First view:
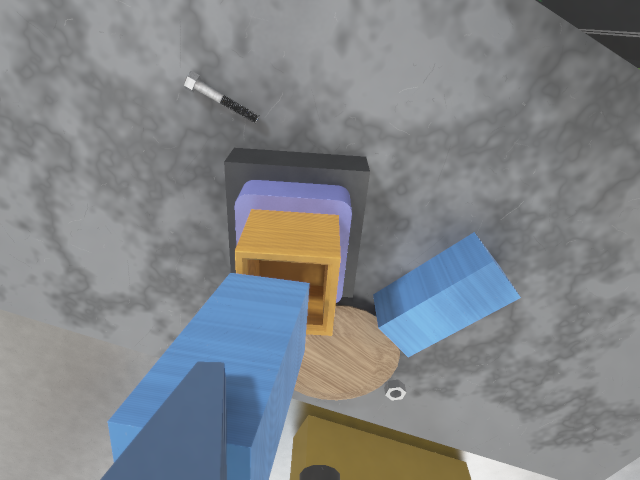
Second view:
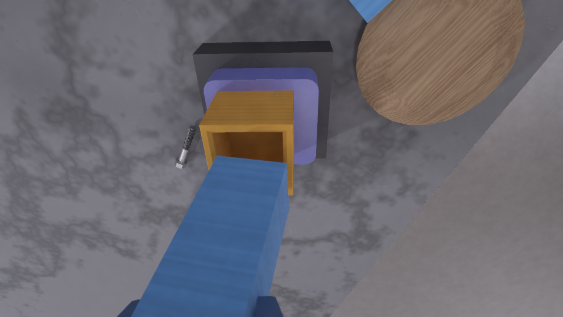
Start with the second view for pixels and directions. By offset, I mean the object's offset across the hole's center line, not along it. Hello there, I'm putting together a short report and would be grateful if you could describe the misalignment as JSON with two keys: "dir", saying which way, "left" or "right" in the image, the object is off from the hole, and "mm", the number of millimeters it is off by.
{"dir": "right", "mm": 5}

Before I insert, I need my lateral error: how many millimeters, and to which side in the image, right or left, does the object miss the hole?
5 mm, right

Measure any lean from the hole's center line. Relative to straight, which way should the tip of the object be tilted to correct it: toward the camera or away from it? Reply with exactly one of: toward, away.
away

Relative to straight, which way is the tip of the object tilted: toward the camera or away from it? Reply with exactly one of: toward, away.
toward

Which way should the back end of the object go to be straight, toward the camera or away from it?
Toward the camera, by 9.3°.

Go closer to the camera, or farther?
Closer.

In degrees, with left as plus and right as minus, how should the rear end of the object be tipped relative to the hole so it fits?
-7.5°

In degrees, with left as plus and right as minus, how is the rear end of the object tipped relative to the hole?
+7.5°

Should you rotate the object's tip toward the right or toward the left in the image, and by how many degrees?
Toward the left, 7.5°
